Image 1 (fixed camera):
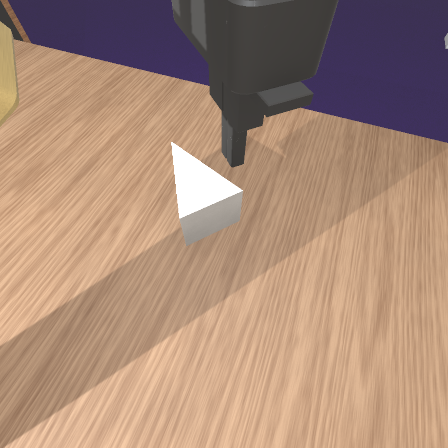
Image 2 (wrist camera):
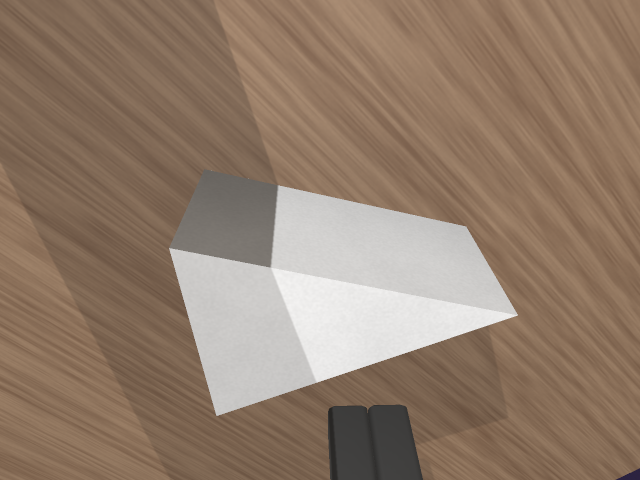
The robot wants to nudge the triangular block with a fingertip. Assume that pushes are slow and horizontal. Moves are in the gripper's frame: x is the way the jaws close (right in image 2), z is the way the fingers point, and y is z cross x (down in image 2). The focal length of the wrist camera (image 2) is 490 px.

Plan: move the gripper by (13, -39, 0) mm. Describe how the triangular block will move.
It slides, and turns counterclockwise by about 25° (seen from above).

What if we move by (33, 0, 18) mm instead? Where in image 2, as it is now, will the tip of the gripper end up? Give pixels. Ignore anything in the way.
(473, 361)

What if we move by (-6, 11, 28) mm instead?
(335, 367)

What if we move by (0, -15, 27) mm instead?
(358, 303)

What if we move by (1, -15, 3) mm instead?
(371, 365)

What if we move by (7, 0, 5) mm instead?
(389, 400)
